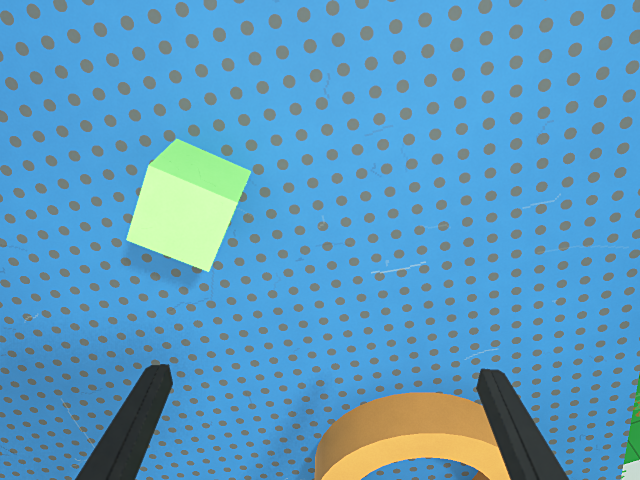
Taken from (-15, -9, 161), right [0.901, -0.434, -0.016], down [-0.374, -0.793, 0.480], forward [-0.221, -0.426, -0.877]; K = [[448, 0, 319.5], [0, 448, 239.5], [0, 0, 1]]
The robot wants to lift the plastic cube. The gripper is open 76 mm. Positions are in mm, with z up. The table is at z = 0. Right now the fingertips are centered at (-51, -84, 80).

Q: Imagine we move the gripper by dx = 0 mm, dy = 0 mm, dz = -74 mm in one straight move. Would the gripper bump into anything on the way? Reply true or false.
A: true

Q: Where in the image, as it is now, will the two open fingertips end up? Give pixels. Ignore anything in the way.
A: (229, 234) and (422, 236)

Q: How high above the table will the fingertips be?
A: 6 mm
